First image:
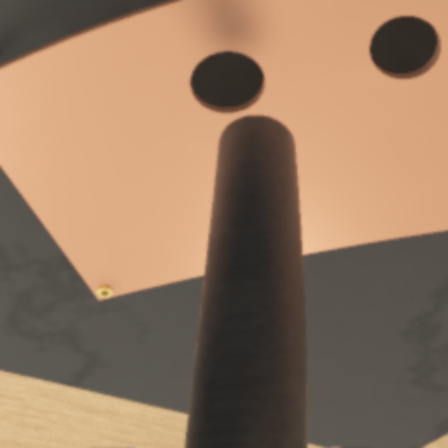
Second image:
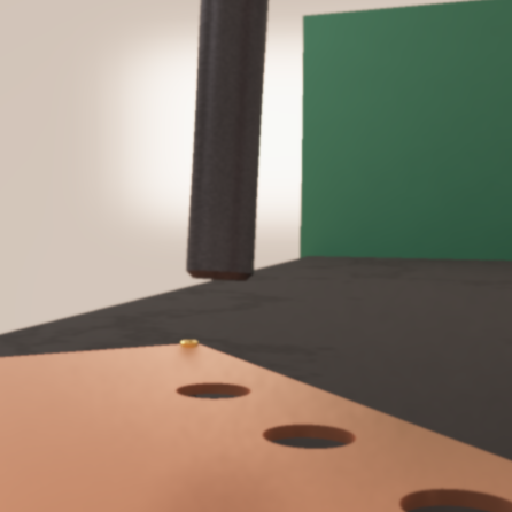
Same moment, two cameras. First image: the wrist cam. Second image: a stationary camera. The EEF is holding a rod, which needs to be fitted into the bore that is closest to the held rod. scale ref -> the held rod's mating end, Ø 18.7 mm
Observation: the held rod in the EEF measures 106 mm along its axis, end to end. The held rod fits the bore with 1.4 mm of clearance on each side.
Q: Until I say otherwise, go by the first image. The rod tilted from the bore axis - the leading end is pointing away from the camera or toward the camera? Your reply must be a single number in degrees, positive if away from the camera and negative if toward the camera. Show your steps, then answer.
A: If it were straight, the rod would be seen about 36° from end-on
It's seen about 31° from end-on
Its back end leans 36 - 31 = 5° toward the camera, so its leading end points away from the camera
So: 5

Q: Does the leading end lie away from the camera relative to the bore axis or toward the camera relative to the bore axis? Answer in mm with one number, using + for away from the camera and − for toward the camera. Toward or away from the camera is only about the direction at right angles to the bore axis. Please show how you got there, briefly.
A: The first image: leading end at [257, 143], bore at [227, 83]
The second image: leading end at [219, 279], bore at [213, 390]
Let g be the gap along the axis, d the offset away from the first image's camera, and s the offset to the right in the first image
s ≈ 5.0 mm
In the first image it looks 15.8 mm out along the axis: 0.5 g + 0.87 d - 0.02 s = 15.8
In the second image it looks 30.4 mm out along the axis: 0.98 g - 0.07 d - 0.21 s = 30.4
Solving: g = 32.1 mm, d = -0.2 mm
So: -0.2

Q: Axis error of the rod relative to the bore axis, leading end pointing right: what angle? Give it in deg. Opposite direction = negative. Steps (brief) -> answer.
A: Leading end at [257, 143]
50 mm back along its center line: [253, 284]
If it were straight, that would be at [281, 297]
The difference has a component of 26.0 px left
At about 5.32 px/mm, that's 26.0 / 5.32 = 4.9 mm
Its back end leans asin(4.9 / 50) = 6° that way, so its leading end points right
So: 6
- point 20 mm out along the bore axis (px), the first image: [233, 119]
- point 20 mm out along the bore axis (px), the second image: [213, 321]
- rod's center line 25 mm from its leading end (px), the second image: [224, 188]
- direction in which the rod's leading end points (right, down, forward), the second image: [-0.05, 1.00, 0.02]
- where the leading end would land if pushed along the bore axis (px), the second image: [219, 394]
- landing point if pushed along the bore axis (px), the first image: [245, 80]
